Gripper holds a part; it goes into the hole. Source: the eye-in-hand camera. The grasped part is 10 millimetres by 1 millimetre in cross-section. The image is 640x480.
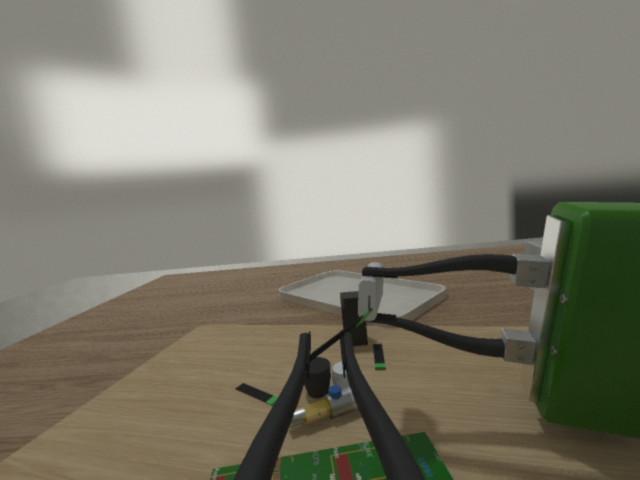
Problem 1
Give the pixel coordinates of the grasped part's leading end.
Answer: (368, 314)

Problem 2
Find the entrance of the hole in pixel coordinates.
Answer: (369, 302)

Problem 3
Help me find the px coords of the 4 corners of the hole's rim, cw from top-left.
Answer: (368, 295), (370, 296), (370, 309), (368, 309)

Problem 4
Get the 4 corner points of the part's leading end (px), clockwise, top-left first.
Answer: (371, 307), (373, 309), (364, 320), (363, 319)

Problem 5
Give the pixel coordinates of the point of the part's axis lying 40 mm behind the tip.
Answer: (324, 347)

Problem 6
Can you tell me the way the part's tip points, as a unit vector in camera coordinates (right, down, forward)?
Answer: [0.62, -0.20, 0.76]

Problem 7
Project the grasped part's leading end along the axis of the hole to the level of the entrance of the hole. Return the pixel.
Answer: (378, 284)

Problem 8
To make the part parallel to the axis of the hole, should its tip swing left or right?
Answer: left

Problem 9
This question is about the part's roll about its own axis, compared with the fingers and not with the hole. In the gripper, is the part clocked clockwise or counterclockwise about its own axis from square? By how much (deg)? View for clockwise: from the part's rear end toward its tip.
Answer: clockwise, 31.5 degrees

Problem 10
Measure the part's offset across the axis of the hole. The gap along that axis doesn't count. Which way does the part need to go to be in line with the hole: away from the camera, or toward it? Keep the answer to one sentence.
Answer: It needs to go away from the camera.

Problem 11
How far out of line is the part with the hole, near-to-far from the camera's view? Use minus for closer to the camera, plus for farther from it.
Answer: -15.7 mm

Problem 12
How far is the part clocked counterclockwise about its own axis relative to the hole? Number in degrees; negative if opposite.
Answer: -30.9

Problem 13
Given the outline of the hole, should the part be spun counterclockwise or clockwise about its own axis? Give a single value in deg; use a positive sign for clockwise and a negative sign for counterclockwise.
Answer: -30.9

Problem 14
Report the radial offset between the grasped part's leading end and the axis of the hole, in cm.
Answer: 1.58 cm
